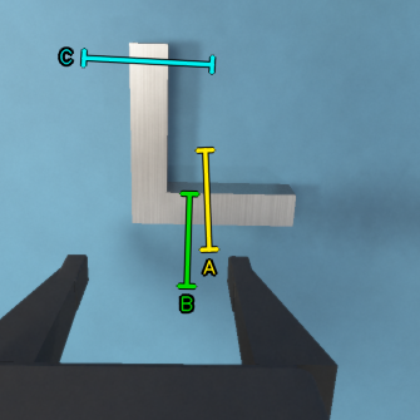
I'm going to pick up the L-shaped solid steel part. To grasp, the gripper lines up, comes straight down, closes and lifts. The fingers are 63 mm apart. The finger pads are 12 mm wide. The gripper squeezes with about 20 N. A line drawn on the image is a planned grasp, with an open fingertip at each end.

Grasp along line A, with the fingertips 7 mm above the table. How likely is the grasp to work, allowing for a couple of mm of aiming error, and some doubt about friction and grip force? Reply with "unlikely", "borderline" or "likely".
likely
